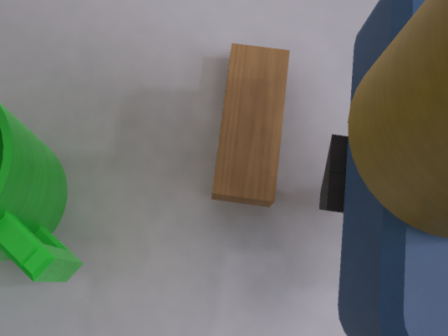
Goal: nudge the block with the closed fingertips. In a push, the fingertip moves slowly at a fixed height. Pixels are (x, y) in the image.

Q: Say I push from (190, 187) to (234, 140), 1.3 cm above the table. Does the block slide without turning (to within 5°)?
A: No.
